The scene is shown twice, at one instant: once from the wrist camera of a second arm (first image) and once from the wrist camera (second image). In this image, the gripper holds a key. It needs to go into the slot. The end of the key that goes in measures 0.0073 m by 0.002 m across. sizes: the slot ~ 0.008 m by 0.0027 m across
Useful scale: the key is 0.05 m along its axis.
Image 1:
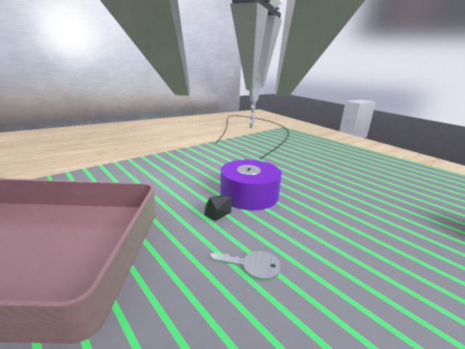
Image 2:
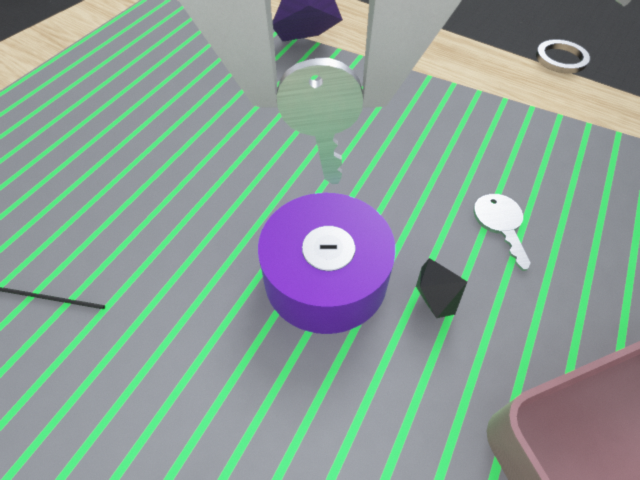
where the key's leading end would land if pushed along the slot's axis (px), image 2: [332, 247]
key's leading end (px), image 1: [251, 128]
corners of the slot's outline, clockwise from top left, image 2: [319, 244], [337, 244], [337, 249], [319, 249]
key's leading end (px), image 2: [335, 181]
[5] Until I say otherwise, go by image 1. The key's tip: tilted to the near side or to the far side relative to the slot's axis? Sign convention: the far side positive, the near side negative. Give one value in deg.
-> -9
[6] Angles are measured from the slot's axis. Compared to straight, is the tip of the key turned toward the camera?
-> Yes
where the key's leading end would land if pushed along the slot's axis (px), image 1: [248, 169]
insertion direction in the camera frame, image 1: [-0.04, 0.91, 0.41]
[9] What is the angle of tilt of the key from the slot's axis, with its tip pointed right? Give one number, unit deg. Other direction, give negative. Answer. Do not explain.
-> -1
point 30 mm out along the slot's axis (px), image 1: [250, 141]
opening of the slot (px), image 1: [248, 169]
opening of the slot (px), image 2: [328, 247]
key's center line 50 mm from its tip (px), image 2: [312, 62]
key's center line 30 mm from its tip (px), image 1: [254, 95]
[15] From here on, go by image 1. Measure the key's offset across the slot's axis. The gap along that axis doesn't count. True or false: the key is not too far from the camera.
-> True
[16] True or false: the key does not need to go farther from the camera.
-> False
